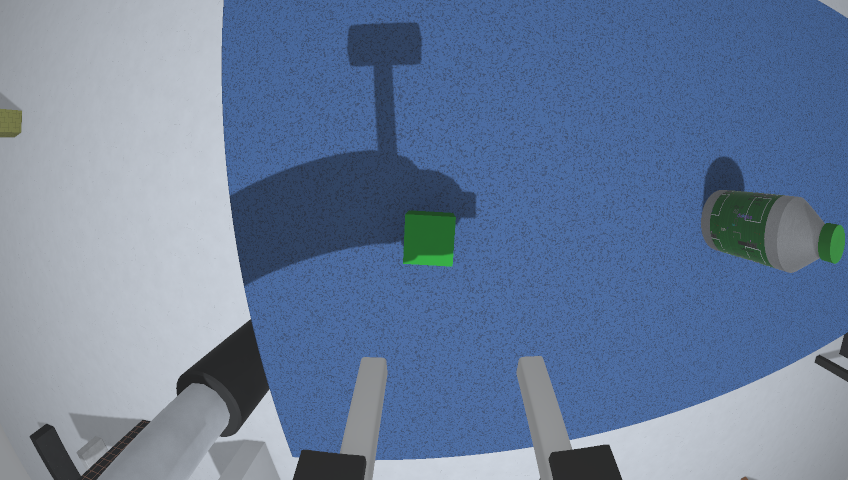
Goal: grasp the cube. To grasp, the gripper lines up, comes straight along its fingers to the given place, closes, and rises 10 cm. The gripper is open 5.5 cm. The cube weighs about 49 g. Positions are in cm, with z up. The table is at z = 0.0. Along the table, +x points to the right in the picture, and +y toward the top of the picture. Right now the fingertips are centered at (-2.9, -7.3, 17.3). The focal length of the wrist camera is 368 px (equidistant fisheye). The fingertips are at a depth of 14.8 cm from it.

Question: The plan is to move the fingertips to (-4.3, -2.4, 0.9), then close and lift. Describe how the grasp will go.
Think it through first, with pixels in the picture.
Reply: Open fingertips: (393, 212) and (460, 212)
Their height above the table: 0.9 cm
Way in: clear.
The fingers overlap it by 3.1 cm from their tips.
Width at the pads: 3.7 cm
Once gripped, the pads press on it head-on.
Weight: about 49 g
Center of mass: (429, 236)
The pads can hold that.
Answer: It's held firmly, and lifts cleanly.

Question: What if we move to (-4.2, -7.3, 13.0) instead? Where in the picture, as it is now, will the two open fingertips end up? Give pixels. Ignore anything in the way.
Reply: (372, 325) and (475, 326)

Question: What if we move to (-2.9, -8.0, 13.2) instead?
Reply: (396, 338) and (499, 338)

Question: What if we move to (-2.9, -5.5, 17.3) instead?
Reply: (385, 324) and (520, 323)

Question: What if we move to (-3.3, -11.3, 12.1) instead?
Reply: (392, 381) and (485, 381)
